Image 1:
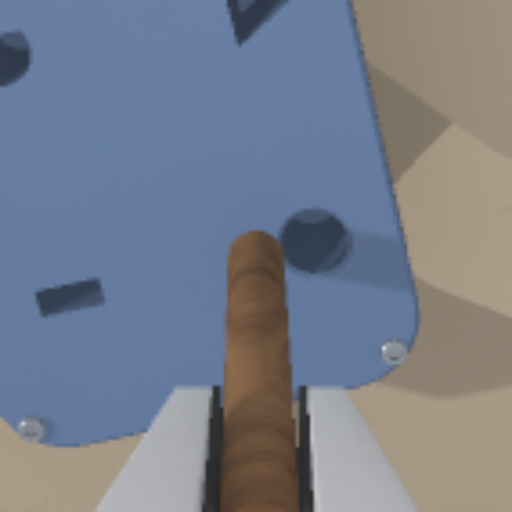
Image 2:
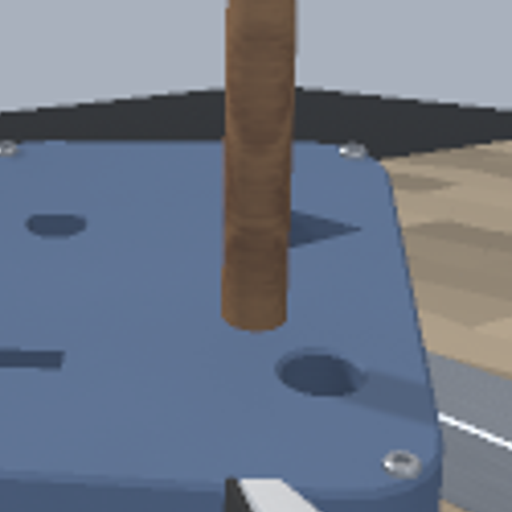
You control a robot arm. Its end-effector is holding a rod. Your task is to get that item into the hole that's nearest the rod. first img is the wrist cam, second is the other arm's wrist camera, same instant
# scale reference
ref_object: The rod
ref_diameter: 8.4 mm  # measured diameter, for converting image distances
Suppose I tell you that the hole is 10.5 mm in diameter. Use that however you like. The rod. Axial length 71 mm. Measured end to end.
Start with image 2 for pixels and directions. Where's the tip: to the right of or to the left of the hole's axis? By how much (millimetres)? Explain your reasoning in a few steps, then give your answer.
Tip at [253, 315], hole at [321, 371]
Gap along the axis ≈ 6.5 mm
Pushed straight in, it lands at [253, 357]
Its miss has a component of 68.4 px to the left
Scale that way ≈ 7.83 px/mm
Offset = 68.4 / 7.83 = 8.7 mm
Final answer: 8.7 mm left
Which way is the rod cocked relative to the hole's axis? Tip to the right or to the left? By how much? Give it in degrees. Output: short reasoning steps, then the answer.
Tip at [253, 315]
30 mm back along its center line: [259, 105]
If it were straight, that would be at [255, 105]
The difference has a component of 3.9 px to the right
At about 8.25 px/mm, that's 3.9 / 8.25 = 0.5 mm
Its back end leans asin(0.5 / 30) = 1° that way, so its tip points to the left
Final answer: 1 degree left
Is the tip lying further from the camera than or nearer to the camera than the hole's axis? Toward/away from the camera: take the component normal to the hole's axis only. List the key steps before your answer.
Image 2: tip at [253, 315], hole at [321, 371]
Image 1: tip at [255, 256], hole at [314, 244]
Let g be the gap along the axis, d the offset away from image 2's camera, and s the offset to the right in image 2
s ≈ -8.7 mm
In image 2 it looks 6.7 mm out along the axis: 0.84 g + 0.54 d + 0.01 s = 6.7
In image 1 it looks 1.2 mm out along the axis: 0.39 g - 0.91 d - 0.1 s = 1.2
Solving: g = 6.5 mm, d = 2.4 mm
Final answer: further
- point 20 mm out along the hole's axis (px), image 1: [319, 300]
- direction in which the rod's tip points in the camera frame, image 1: [-0.02, -0.26, 0.96]
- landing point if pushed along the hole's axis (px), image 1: [256, 239]
